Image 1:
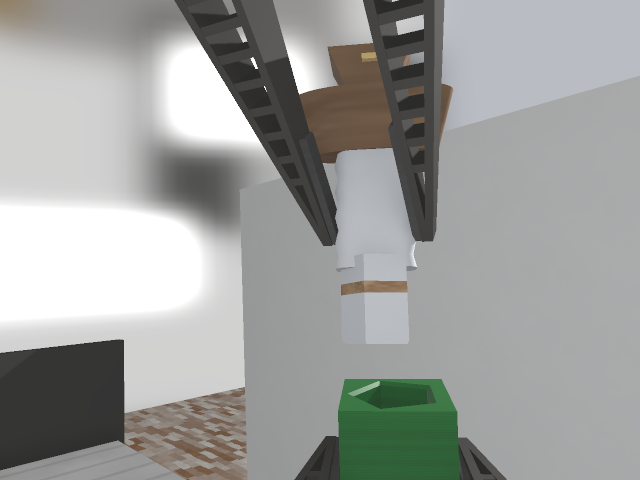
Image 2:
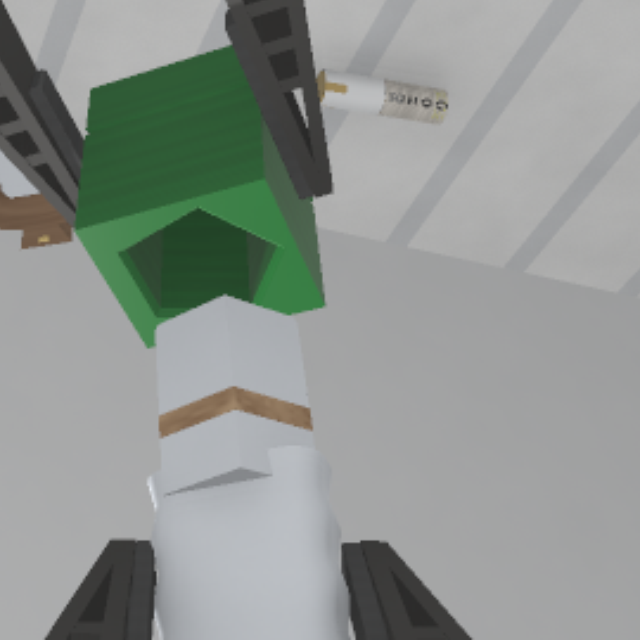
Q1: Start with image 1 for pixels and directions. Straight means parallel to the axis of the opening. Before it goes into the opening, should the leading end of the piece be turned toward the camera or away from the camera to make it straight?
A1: away
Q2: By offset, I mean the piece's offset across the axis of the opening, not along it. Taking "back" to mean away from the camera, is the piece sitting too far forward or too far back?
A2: too far forward
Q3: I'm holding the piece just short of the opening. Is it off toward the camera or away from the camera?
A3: It's off toward the camera.
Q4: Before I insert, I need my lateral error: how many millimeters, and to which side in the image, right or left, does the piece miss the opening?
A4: 3.7 mm, left
